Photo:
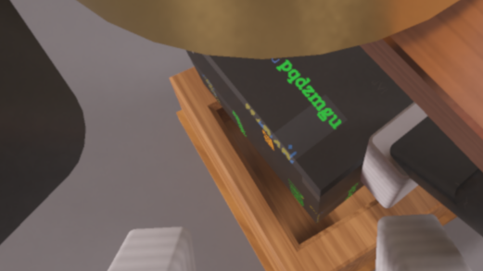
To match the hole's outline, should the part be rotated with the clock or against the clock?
with
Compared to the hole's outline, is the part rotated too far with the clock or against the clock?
against
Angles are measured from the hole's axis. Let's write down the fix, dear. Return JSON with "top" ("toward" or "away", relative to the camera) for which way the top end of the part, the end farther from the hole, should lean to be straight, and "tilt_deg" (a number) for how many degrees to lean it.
{"top": "away", "tilt_deg": 11}
